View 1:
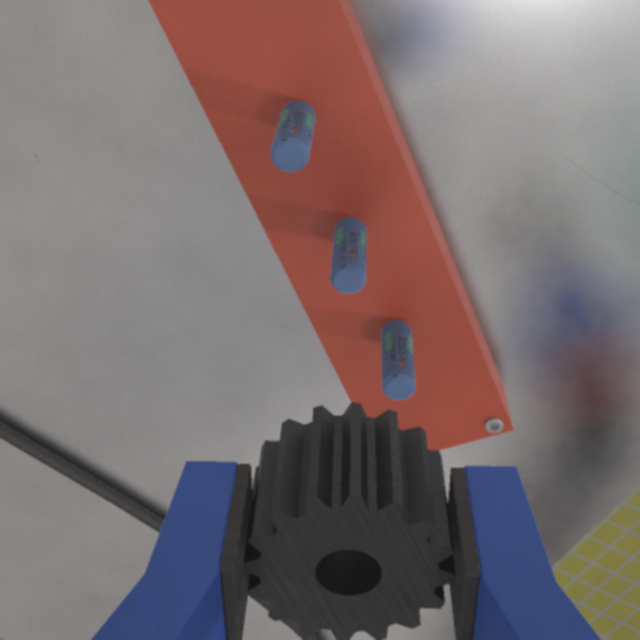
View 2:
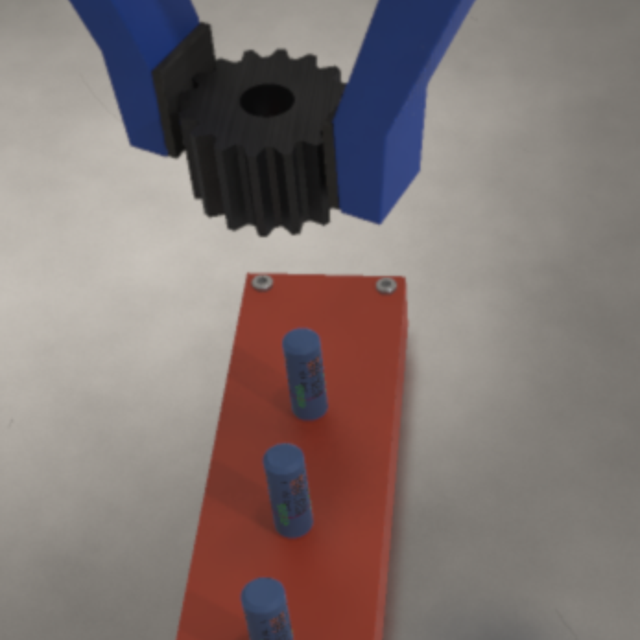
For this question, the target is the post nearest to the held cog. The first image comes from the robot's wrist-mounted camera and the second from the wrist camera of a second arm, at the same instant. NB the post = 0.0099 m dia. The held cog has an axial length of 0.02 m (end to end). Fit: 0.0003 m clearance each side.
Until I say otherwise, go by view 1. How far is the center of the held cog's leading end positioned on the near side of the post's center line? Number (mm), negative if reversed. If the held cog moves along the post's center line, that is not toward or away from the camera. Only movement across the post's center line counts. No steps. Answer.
10.1

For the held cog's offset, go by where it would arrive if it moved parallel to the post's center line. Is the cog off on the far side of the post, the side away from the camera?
No

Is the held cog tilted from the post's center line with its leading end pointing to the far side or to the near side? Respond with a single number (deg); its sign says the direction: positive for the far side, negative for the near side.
0
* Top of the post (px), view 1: (347, 281)
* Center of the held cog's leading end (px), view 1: (349, 475)
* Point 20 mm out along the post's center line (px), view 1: (345, 325)
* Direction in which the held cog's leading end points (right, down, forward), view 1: [0.02, -0.43, 0.90]
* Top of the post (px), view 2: (282, 455)
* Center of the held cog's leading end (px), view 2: (277, 180)
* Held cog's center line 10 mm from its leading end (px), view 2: (272, 141)
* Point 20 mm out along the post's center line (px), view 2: (273, 400)
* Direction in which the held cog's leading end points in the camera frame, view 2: [-0.04, 0.63, 0.77]
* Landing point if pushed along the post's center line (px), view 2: (311, 430)
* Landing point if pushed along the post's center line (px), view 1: (357, 249)

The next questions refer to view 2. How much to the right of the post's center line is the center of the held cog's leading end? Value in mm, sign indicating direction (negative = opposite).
7.7
